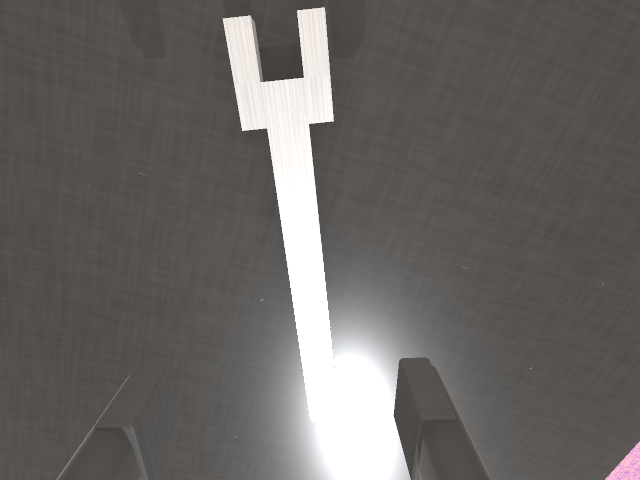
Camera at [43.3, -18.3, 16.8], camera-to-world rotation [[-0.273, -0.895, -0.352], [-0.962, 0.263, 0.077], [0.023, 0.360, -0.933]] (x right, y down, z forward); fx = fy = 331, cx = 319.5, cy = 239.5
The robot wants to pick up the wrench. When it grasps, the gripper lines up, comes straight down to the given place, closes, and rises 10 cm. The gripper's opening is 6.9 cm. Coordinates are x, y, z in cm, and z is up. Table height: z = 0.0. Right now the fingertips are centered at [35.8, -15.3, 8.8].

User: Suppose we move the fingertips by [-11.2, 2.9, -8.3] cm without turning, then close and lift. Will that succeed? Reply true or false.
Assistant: false

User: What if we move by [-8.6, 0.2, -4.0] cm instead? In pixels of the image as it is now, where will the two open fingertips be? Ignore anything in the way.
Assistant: [272, 455] and [405, 451]

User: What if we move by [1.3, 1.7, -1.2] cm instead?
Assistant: [123, 348] and [330, 343]

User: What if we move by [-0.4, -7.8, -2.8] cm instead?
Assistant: [401, 295] and [582, 291]
